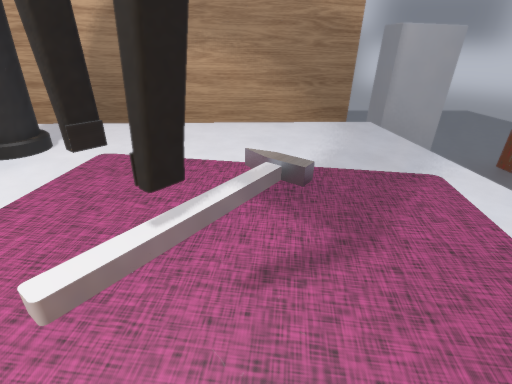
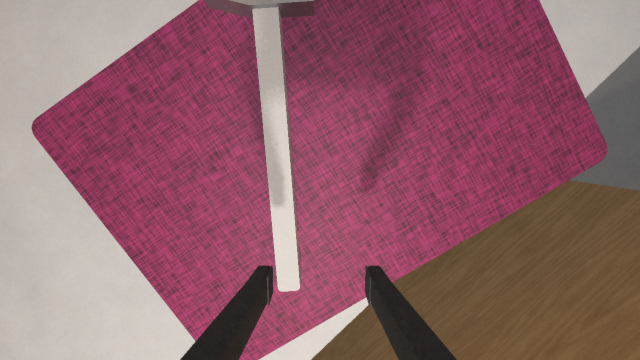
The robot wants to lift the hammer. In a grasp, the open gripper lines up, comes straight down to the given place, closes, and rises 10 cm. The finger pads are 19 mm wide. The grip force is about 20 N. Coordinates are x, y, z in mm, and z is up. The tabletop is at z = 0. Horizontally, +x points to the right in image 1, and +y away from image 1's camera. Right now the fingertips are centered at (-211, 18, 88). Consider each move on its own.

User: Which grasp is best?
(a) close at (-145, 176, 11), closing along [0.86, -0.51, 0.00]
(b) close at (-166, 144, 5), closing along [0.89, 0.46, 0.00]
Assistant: (a)
